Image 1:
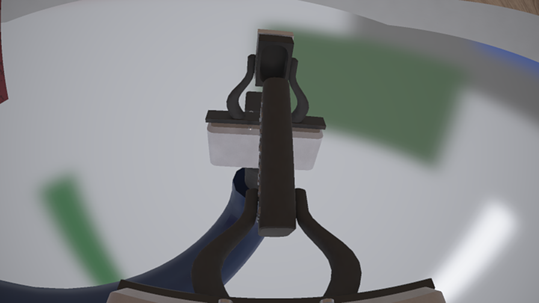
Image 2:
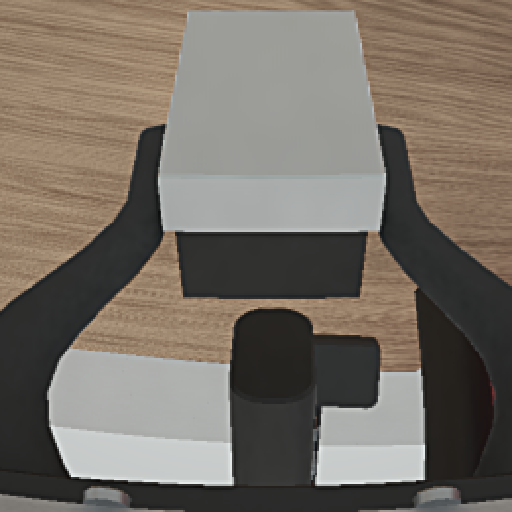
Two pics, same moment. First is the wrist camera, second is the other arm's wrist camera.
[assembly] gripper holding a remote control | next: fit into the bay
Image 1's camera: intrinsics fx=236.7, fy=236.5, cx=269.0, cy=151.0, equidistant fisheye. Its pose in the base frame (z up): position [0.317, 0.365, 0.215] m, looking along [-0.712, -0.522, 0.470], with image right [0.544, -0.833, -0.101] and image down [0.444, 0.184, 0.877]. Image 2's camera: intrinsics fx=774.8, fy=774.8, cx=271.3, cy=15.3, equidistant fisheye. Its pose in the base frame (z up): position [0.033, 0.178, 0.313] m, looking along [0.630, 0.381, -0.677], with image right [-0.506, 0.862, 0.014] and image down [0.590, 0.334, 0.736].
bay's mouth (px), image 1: (273, 65)
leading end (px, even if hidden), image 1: (274, 93)
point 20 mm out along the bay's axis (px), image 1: (274, 76)
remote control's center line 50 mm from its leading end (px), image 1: (275, 153)
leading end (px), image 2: (273, 349)
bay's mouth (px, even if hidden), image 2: (271, 208)
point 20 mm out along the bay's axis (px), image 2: (271, 276)
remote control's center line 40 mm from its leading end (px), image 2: (272, 467)
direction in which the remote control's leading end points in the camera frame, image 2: [0.00, -0.97, -0.24]
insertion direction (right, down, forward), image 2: [0.00, -0.87, -0.49]
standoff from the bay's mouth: 42.6 mm
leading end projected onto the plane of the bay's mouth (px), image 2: (273, 217)
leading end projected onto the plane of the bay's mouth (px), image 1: (273, 68)
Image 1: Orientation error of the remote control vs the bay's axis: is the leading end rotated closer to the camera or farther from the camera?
closer
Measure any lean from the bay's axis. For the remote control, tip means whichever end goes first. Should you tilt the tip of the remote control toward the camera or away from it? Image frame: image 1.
away
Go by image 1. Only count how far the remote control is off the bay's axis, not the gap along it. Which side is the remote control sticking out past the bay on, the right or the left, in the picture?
left
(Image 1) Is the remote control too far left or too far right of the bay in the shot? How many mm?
Left, 0.8 mm
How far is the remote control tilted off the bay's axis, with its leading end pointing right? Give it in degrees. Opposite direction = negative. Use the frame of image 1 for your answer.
2
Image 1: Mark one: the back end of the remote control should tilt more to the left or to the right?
right
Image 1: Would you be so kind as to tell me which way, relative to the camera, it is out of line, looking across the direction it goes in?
Away from the camera
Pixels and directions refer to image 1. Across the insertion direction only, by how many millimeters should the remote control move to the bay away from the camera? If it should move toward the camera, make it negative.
-2.5 mm
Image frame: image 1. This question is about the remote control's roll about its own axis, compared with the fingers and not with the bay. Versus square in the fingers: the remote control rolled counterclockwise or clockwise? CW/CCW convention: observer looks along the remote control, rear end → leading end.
clockwise
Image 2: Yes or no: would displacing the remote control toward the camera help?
No
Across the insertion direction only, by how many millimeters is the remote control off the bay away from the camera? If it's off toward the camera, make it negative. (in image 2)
-2.6 mm
